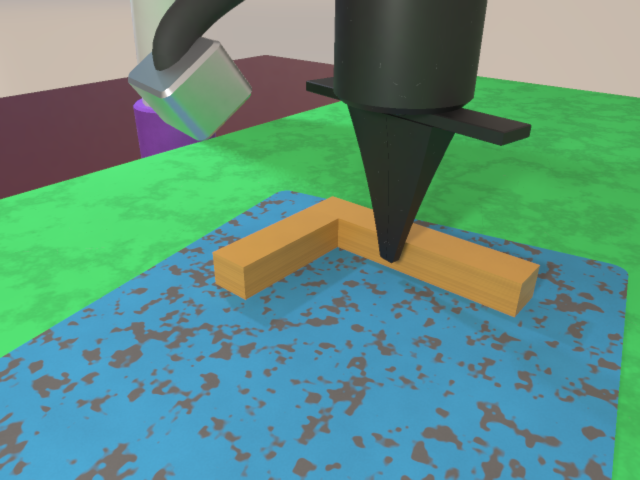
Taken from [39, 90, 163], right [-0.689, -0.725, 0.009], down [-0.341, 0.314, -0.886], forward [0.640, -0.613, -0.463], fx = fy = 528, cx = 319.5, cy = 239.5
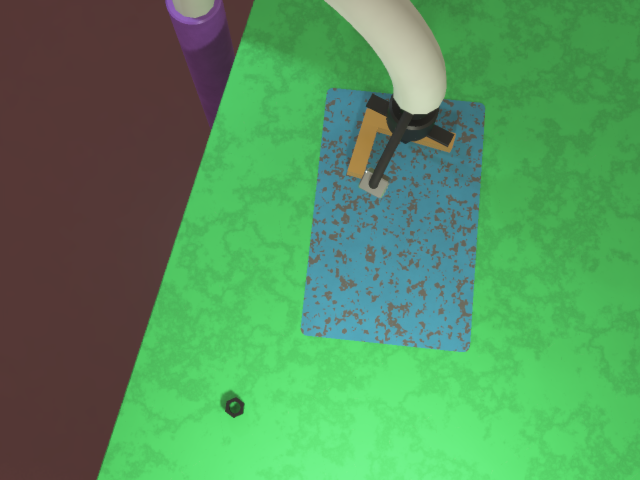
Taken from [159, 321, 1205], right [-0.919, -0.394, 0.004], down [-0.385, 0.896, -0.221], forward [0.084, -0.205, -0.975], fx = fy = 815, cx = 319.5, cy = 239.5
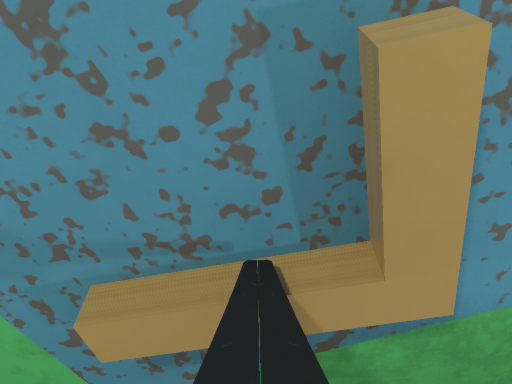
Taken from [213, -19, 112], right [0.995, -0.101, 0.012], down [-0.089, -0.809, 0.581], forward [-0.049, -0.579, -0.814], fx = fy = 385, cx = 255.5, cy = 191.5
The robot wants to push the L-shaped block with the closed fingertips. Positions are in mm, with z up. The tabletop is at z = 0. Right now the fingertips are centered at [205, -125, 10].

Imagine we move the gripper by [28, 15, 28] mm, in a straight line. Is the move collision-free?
Yes
